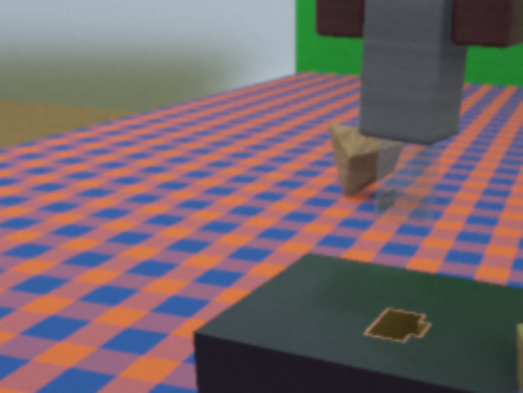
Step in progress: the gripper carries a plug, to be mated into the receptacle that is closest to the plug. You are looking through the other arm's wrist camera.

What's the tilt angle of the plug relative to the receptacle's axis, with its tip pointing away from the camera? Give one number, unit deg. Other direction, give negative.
-1.3
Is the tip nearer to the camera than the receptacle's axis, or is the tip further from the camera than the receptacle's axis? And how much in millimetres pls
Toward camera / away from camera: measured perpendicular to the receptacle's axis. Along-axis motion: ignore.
4.8 mm further
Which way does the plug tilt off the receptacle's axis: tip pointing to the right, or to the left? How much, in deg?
2.3 degrees left
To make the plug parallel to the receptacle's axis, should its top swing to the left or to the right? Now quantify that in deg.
2.3 degrees left
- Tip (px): (401, 215)
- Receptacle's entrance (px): (395, 324)
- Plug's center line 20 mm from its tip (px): (411, 106)
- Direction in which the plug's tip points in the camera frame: [-0.08, 0.92, 0.37]
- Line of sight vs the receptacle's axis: 64.8 degrees
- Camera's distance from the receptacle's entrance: 14.0 cm
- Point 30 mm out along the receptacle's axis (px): (402, 171)
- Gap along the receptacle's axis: 20.4 mm
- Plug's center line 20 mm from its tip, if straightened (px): (407, 106)
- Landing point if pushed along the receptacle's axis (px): (397, 314)
